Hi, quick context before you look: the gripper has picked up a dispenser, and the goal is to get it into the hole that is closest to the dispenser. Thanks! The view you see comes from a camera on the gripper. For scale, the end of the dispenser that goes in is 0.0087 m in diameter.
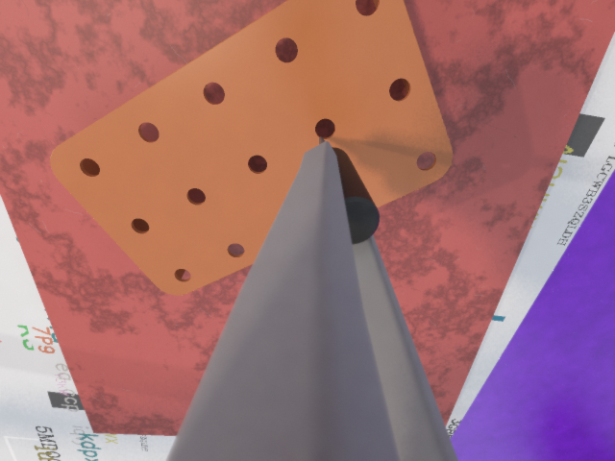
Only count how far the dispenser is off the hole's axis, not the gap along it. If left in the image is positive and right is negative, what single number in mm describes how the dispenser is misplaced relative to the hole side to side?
+2.5 mm

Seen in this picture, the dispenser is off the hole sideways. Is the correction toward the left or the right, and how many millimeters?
Toward the right, 2.5 mm

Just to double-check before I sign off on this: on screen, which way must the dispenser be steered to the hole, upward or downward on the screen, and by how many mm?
Upward, 2.3 mm

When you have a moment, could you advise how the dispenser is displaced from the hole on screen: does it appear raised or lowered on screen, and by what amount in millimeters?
Lowered, 2.3 mm

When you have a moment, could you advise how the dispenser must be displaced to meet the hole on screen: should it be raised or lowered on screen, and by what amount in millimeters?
Raised, 2.3 mm

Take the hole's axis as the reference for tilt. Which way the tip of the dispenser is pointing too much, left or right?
It points too much to the left.

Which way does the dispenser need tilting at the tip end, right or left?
Right
